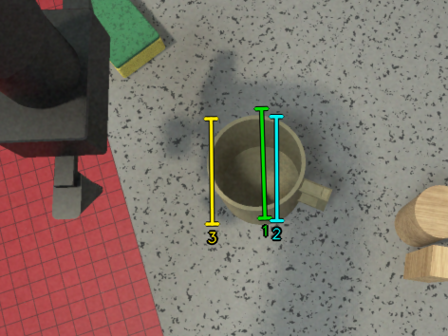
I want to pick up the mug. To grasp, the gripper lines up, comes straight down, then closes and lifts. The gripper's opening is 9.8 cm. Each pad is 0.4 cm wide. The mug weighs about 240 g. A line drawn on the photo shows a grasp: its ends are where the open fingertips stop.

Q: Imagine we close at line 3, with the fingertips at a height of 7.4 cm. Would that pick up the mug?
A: No
